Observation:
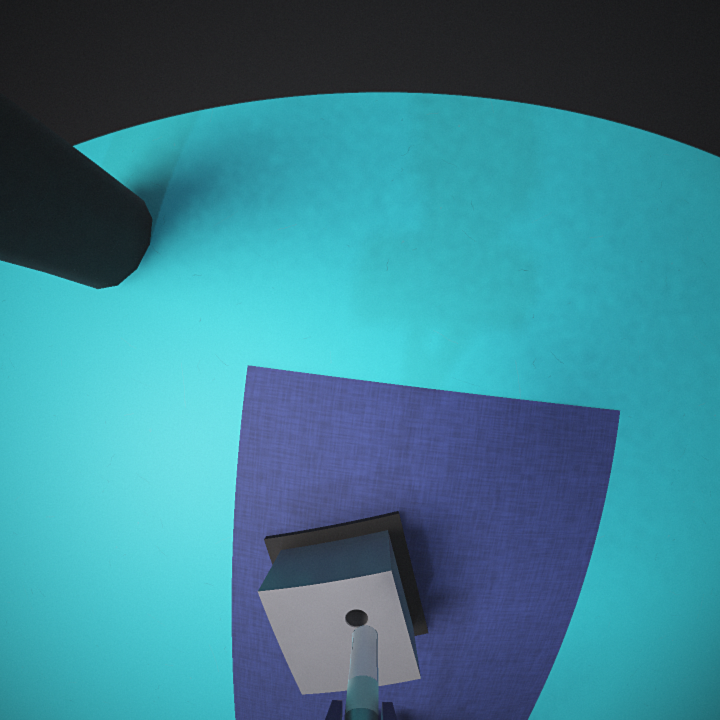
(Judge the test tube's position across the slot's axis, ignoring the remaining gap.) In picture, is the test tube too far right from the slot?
Yes
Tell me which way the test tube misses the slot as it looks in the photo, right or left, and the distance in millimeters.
Right, 4.4 millimeters
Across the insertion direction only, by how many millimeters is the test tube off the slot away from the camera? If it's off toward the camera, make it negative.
-15.4 mm
